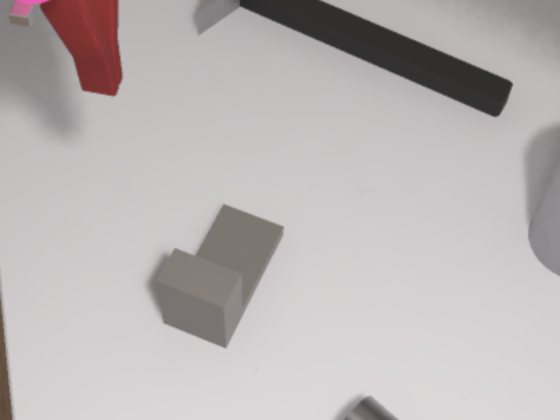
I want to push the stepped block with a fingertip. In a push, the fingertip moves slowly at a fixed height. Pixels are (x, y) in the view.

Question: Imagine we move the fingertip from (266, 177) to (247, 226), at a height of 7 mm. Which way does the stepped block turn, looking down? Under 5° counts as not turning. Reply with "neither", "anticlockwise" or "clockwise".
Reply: neither
